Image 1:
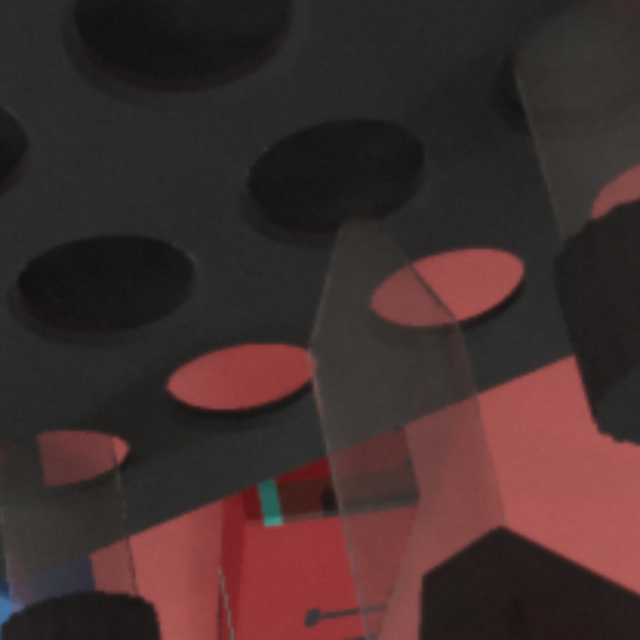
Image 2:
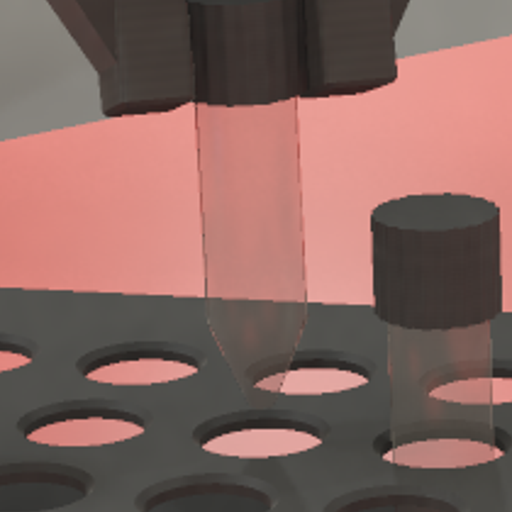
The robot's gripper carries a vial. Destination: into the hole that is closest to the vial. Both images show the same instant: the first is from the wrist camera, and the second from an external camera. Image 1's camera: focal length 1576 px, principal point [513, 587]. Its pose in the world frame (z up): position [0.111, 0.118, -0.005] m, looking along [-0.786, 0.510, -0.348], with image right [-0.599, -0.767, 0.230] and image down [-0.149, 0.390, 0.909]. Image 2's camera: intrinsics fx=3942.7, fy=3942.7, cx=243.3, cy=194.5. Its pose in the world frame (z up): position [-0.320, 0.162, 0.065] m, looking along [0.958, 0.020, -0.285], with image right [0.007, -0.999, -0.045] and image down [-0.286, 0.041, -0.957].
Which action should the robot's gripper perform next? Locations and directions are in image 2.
It's lined up and straight, so push it straight in.
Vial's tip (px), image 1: [358, 227]
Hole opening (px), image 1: [340, 187]
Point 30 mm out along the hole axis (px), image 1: [438, 606]
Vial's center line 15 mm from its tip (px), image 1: [404, 430]
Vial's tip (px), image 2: [262, 404]
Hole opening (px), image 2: [261, 432]
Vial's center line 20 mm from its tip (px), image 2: [251, 207]
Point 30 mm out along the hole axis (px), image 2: [247, 135]
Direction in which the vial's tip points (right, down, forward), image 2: [0.05, 0.96, 0.28]
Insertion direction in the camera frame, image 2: [0.05, 0.96, 0.29]
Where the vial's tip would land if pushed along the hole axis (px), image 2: [263, 434]
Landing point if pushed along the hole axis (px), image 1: [348, 188]
